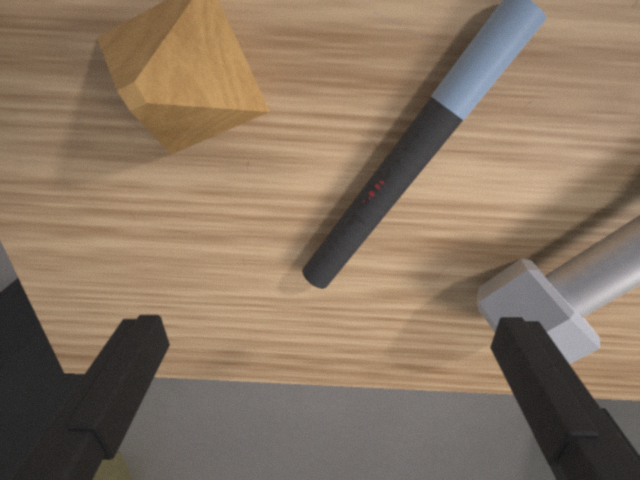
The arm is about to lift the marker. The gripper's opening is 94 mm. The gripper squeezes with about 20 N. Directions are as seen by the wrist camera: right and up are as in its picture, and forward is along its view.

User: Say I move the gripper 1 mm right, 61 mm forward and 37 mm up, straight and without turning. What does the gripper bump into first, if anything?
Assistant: Nothing
